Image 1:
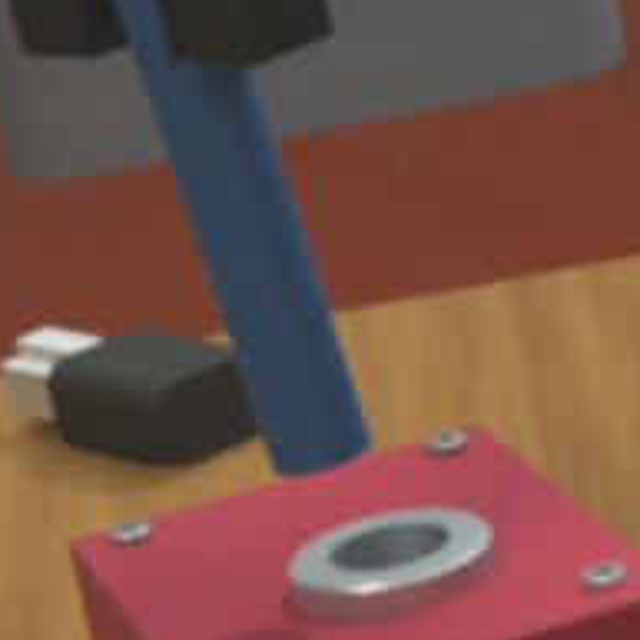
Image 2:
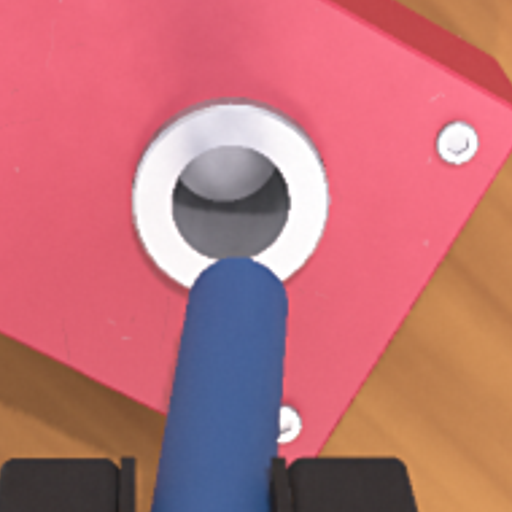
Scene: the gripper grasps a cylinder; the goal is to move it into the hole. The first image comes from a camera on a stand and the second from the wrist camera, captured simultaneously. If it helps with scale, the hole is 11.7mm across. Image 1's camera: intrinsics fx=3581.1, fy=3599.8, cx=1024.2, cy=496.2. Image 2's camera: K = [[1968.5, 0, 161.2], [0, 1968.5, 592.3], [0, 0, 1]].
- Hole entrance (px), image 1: (389,546)
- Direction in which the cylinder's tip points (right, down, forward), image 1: [0.23, 0.90, 0.36]
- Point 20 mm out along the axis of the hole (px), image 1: (347,348)
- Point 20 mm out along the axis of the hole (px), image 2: (238,271)
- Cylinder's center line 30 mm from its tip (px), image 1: (221,150)
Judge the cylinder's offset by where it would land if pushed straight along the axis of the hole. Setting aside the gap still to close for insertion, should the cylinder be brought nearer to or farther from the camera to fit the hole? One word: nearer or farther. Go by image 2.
nearer
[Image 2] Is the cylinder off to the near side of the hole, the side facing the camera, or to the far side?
far
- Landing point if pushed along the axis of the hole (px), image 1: (347,571)
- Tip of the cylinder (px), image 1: (322,456)
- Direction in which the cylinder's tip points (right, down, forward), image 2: [0.08, -0.52, 0.85]
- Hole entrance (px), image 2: (230,204)
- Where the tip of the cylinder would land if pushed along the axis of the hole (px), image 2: (233,264)
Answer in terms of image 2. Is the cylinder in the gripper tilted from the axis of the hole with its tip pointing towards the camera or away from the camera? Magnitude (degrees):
Towards, 3 degrees
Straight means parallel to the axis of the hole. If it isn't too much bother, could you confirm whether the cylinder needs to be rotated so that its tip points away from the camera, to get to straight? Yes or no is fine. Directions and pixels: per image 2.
Yes
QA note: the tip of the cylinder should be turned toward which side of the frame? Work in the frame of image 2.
Left
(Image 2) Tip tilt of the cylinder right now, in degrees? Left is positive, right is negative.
-5°
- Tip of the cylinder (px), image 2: (237,304)
